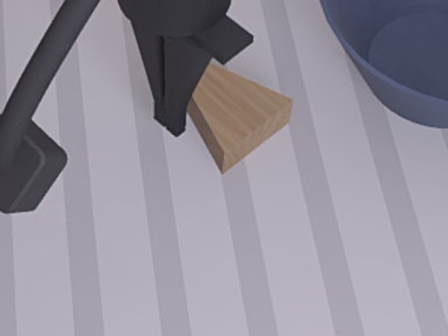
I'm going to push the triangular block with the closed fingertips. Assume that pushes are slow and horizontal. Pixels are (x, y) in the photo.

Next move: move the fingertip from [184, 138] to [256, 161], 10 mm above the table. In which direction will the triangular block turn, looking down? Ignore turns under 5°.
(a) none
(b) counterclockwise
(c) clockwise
b
